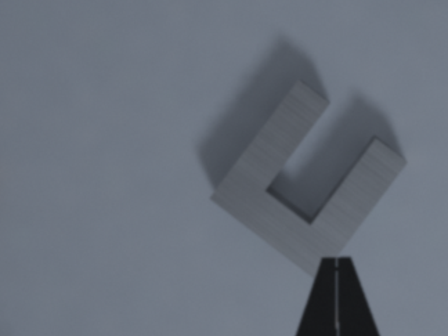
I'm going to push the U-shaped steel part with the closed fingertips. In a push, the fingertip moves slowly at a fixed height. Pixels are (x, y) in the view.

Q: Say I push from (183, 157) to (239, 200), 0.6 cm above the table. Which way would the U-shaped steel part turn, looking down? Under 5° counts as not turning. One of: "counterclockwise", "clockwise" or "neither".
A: counterclockwise
